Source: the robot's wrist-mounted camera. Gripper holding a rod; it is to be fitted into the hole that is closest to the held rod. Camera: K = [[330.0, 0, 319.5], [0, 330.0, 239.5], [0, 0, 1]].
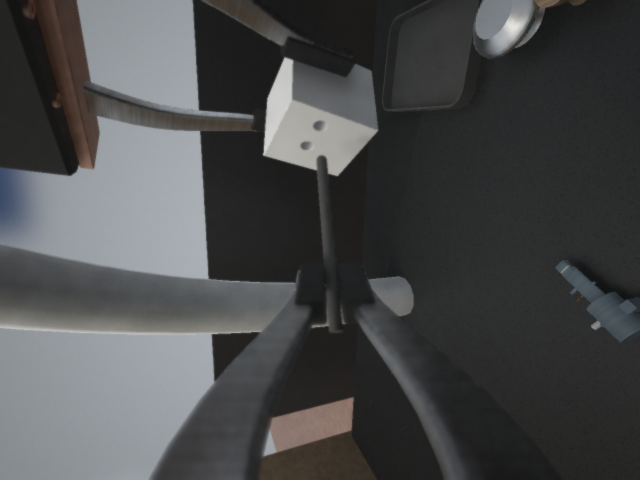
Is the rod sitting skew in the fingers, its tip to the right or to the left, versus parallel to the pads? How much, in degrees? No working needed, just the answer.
2.9° left

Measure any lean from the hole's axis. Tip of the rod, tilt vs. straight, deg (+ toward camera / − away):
-1.7°

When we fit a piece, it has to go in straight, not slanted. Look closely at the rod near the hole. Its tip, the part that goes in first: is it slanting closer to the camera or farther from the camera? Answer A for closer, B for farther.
B

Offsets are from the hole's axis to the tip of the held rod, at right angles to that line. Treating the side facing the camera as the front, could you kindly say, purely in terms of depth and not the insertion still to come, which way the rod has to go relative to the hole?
Toward the front

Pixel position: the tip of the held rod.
(321, 156)

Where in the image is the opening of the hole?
(320, 126)

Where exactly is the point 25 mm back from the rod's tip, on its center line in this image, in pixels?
(325, 211)

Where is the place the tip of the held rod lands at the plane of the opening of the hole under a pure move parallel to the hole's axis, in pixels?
(320, 133)

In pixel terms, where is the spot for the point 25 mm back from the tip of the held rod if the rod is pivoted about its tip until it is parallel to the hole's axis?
(322, 212)

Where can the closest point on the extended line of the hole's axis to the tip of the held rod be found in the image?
(320, 149)
